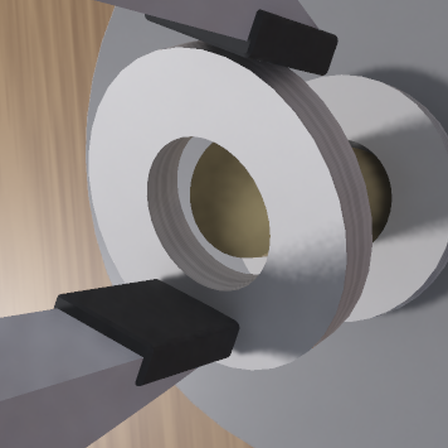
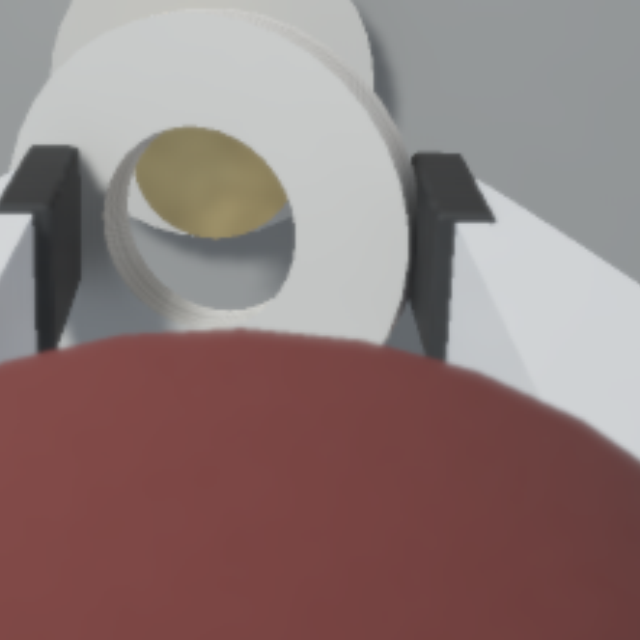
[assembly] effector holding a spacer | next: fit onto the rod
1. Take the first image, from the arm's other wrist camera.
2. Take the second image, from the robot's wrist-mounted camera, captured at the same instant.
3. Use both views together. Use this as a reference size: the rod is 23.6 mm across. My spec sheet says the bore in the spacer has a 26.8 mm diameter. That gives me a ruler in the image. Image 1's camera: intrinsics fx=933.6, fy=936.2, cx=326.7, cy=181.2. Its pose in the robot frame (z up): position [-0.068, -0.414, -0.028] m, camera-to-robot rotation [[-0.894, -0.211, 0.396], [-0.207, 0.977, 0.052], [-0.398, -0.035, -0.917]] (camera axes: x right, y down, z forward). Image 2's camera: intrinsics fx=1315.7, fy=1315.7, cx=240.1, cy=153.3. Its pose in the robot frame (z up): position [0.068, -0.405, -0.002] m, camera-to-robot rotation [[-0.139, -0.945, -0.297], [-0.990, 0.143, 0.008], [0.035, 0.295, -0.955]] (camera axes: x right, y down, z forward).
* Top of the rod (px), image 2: [217, 159]
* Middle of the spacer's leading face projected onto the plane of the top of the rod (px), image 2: [216, 188]
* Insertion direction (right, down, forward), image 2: [-0.03, -0.30, 0.95]
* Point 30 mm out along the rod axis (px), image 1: [151, 188]
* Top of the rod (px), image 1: [245, 193]
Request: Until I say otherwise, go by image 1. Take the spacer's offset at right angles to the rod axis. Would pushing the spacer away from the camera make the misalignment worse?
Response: No
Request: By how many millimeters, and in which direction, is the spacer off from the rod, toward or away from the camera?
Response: 4.1 mm toward the camera
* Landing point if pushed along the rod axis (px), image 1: [264, 201]
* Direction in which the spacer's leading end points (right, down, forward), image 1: [0.57, -0.29, 0.77]
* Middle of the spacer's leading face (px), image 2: [218, 214]
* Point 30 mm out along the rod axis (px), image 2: [221, 235]
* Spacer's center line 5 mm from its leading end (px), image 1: [216, 210]
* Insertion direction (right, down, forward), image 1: [0.40, 0.04, 0.92]
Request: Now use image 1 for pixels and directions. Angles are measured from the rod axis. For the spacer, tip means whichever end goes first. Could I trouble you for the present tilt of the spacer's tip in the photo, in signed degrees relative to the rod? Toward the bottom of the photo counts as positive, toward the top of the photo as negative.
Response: -19°
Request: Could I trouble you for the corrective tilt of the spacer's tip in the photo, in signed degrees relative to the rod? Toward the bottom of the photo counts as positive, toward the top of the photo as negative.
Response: +19°
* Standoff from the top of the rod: 0.0109 m
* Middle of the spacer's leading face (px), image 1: [235, 200]
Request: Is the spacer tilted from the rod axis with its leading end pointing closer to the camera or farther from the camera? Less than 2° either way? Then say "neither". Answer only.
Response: Closer
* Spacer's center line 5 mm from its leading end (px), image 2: [204, 223]
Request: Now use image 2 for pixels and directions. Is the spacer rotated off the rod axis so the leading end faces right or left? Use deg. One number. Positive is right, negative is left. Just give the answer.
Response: 22
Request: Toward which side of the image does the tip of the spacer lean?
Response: Right
